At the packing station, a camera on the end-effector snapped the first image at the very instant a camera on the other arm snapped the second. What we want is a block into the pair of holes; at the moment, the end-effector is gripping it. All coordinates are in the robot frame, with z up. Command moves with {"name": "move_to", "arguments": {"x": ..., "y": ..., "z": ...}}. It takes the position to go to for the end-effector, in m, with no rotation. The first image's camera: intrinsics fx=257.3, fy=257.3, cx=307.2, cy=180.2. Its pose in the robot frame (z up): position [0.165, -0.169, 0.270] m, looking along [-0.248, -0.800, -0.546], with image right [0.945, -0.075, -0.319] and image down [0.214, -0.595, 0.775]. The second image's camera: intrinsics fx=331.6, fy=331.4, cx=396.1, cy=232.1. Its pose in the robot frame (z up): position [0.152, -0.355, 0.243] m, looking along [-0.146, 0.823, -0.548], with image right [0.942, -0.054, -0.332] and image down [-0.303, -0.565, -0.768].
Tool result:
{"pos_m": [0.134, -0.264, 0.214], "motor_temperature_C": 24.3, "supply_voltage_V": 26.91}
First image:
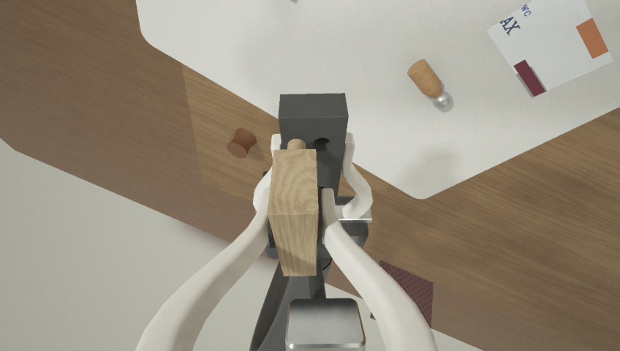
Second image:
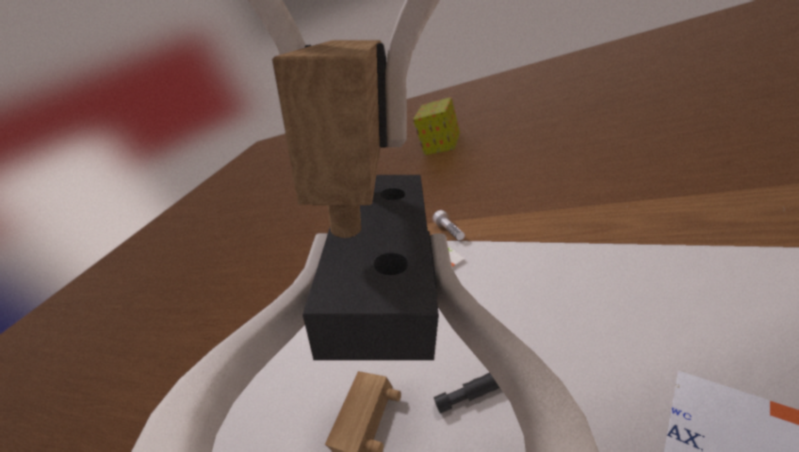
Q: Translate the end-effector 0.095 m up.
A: {"name": "move_to", "arguments": {"x": 0.134, "y": -0.264, "z": 0.309}}
